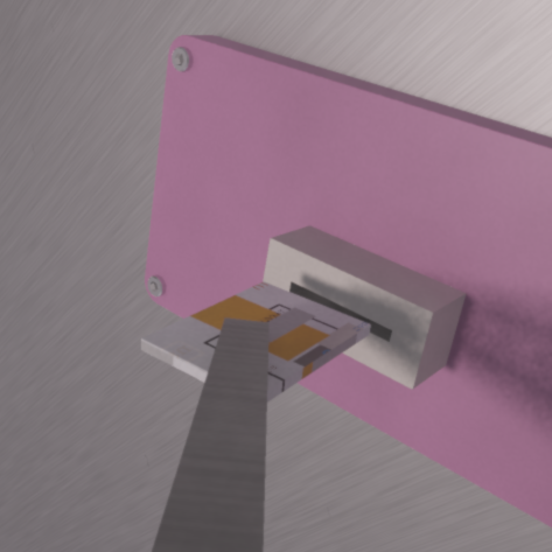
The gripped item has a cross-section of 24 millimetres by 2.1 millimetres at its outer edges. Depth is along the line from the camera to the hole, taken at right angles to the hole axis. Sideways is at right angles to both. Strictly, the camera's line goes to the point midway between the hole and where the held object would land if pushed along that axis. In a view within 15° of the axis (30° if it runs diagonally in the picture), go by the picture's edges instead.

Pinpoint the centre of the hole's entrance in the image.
[338, 310]
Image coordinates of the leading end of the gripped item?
[314, 306]
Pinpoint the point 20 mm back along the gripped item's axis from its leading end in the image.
[245, 345]
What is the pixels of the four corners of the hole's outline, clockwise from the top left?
[291, 281], [392, 330], [389, 342], [289, 292]
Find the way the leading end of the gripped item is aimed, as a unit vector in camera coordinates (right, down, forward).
[0.58, -0.26, 0.77]
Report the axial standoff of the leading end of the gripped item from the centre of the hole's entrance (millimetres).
10.2
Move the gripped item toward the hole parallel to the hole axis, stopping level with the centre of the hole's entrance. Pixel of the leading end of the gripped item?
[345, 292]
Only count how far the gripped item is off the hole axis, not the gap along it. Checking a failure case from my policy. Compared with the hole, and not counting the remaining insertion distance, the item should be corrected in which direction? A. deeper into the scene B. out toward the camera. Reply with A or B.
A
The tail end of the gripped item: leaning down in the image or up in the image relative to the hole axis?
down
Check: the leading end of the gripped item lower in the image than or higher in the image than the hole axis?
higher
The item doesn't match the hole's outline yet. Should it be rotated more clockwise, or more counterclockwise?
It should be rotated more clockwise.
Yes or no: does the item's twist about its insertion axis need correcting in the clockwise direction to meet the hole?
Yes
